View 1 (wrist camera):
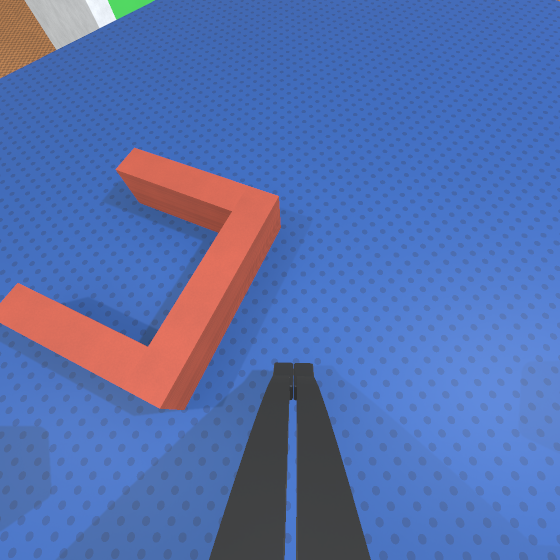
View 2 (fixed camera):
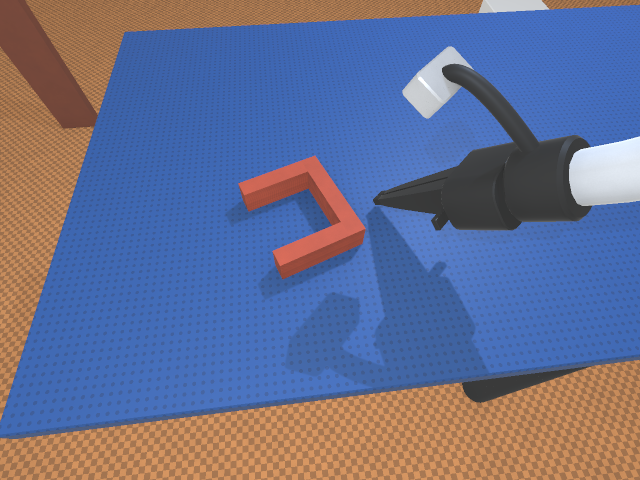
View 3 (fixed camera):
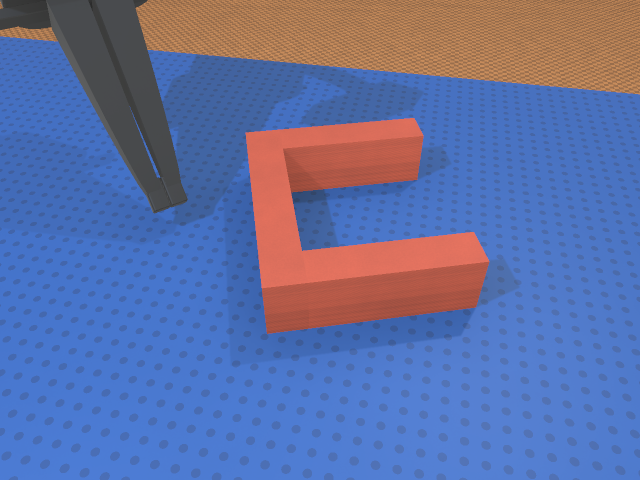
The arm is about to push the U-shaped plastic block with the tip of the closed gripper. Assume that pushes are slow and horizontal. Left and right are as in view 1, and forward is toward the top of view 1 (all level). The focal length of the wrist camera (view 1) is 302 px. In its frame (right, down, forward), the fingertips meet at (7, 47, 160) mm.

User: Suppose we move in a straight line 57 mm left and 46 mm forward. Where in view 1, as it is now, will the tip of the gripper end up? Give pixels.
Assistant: (196, 290)

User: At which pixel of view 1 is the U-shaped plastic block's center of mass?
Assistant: (173, 272)

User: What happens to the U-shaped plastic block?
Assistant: It slides along with almost no turn.

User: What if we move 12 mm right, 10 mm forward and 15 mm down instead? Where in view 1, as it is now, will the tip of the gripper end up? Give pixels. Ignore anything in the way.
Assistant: (314, 355)

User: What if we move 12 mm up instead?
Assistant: (293, 365)

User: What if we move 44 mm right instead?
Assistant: (377, 368)

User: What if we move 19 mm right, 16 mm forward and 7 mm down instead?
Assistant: (325, 341)

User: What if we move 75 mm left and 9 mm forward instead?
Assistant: (157, 353)
